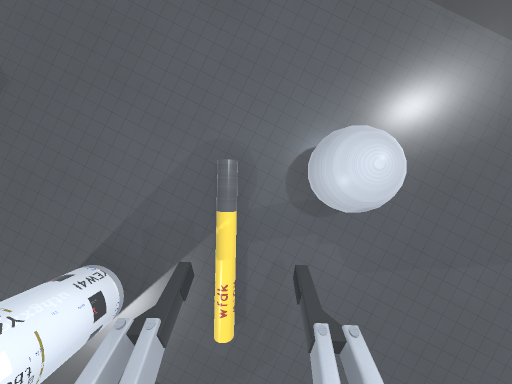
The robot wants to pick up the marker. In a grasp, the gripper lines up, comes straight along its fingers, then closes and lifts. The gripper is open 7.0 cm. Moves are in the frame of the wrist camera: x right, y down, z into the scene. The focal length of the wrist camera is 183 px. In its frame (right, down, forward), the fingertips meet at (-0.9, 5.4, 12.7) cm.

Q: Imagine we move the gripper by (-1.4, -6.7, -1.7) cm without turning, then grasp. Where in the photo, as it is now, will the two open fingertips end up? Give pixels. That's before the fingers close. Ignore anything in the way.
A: (159, 169) and (276, 171)

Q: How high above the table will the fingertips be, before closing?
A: 4.5 cm

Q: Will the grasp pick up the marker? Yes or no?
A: No
